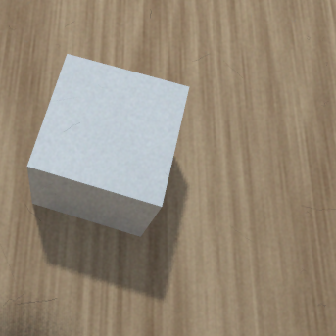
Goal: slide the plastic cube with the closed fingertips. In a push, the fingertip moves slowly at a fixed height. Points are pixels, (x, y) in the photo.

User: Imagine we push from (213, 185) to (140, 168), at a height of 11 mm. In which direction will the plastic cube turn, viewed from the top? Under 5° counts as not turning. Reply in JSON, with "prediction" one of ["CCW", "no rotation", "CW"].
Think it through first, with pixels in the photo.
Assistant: In the photo, it goes mostly left.
The center of mass is at (105, 149). Projected to the push's height, it's at (103, 158).
The push's line passes through the center of mass.
Pushing left, through the center of mass, slides it with almost no turn.
Answer: {"prediction": "no rotation"}
